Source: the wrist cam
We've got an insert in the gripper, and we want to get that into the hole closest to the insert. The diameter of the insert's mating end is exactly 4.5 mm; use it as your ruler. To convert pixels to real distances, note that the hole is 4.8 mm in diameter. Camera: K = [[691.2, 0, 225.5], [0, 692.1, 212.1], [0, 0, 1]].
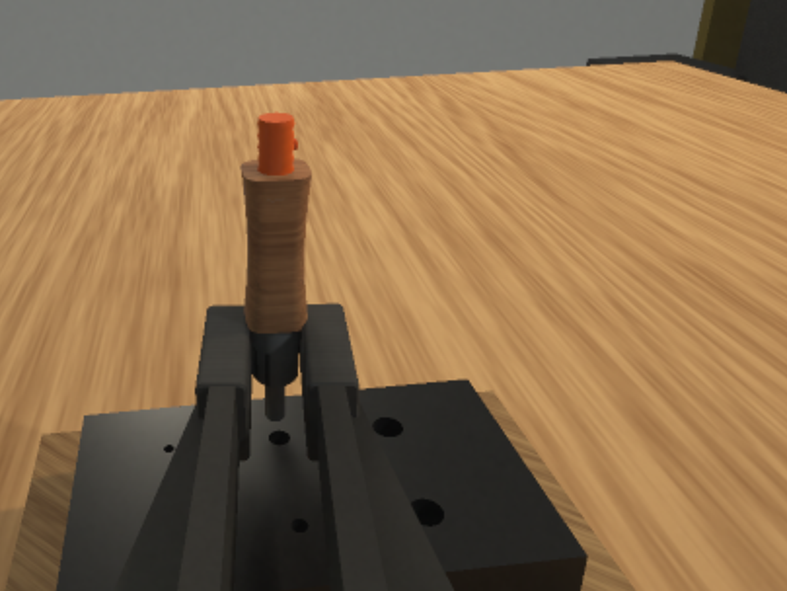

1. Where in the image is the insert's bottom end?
(275, 415)
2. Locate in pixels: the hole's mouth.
(279, 437)
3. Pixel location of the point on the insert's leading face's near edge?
(275, 421)
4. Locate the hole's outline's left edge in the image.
(268, 437)
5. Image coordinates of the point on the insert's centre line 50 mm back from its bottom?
(275, 213)
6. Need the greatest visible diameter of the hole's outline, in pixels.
22 px
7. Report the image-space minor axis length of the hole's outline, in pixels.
15 px
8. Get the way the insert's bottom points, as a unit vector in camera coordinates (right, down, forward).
[0.03, 0.91, 0.41]
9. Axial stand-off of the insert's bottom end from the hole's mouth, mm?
3 mm
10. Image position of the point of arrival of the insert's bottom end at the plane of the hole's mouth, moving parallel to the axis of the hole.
(275, 426)
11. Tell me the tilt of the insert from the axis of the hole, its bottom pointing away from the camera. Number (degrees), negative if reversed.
1
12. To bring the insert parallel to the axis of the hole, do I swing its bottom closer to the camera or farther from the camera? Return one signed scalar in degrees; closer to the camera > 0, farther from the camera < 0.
1
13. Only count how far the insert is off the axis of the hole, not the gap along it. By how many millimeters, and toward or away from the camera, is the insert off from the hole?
4 mm away from the camera.
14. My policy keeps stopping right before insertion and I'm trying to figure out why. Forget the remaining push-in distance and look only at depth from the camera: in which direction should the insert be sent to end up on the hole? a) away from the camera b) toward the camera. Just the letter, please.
b
